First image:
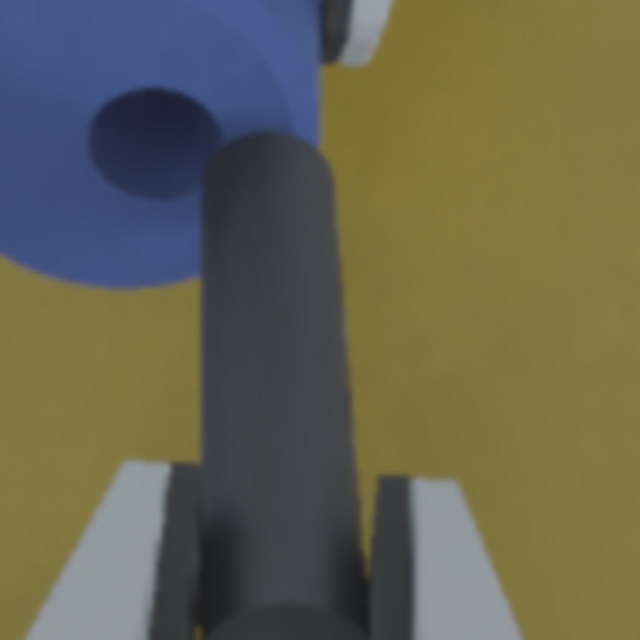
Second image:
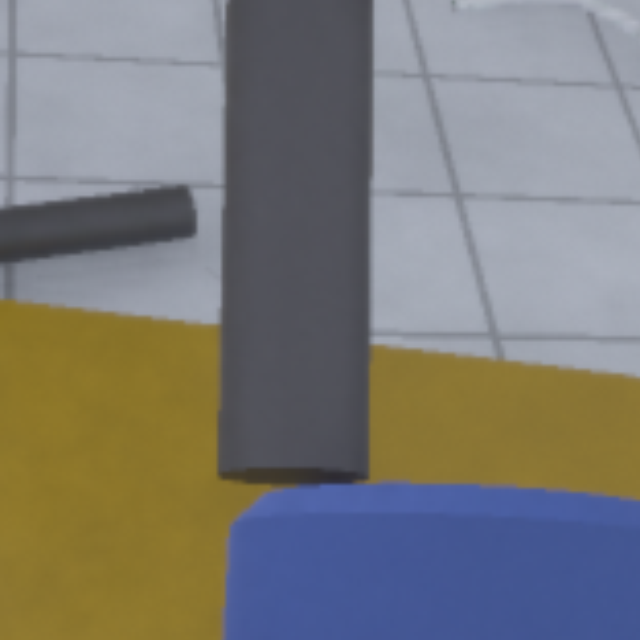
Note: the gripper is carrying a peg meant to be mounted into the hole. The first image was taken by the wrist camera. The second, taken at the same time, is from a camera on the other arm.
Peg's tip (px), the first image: [268, 186]
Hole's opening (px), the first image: [156, 144]
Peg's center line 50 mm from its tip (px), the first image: [283, 593]
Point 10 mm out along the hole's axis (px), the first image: [149, 210]
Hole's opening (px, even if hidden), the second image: [421, 507]
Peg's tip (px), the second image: [293, 477]
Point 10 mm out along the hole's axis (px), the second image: [426, 384]
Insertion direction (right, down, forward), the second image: [-0.04, 0.99, -0.11]
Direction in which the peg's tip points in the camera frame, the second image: [-0.01, 0.99, -0.11]
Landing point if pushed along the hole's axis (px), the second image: [291, 504]
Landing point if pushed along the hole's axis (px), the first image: [268, 172]
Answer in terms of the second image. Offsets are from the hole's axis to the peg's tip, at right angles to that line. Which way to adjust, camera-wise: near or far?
Near.
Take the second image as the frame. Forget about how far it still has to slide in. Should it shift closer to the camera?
Yes
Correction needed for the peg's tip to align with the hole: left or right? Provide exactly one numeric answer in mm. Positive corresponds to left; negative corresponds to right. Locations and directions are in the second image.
-10.4
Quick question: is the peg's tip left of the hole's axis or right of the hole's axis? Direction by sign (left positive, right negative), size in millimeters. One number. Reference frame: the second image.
10.4
